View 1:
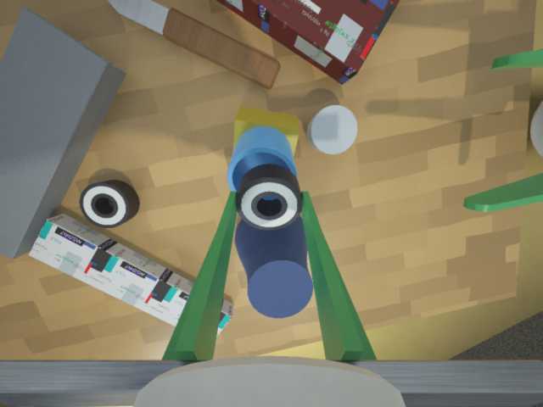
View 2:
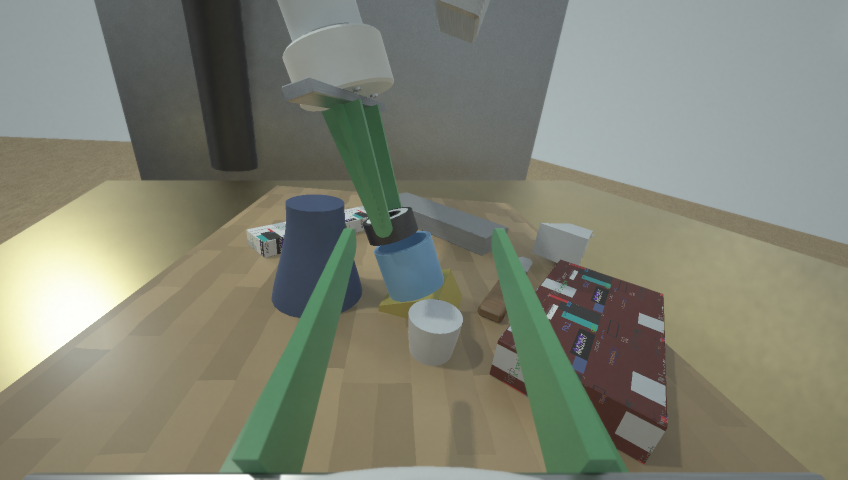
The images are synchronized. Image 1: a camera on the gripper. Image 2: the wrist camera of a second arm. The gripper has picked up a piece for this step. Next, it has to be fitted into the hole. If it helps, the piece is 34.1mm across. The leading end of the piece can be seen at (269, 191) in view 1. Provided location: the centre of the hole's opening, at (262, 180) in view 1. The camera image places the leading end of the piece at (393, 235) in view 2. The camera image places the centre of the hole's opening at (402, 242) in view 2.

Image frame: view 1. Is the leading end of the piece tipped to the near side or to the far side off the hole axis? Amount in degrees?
0.0°
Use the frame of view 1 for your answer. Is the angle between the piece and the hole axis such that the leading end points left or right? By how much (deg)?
0.0°
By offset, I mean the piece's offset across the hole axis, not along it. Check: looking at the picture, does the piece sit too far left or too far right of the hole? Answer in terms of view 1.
Too far right
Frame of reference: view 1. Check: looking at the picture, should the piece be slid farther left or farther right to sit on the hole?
Farther left
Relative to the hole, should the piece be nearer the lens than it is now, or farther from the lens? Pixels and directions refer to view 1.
Nearer
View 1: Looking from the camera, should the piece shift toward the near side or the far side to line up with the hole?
Near side
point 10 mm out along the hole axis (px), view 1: (261, 189)
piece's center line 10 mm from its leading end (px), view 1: (269, 201)
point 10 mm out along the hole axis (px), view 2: (397, 228)
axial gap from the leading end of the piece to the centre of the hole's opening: 7.1 mm
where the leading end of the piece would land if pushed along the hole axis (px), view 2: (397, 245)
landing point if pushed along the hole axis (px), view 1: (269, 184)
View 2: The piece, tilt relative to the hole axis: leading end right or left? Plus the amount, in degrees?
0.0°
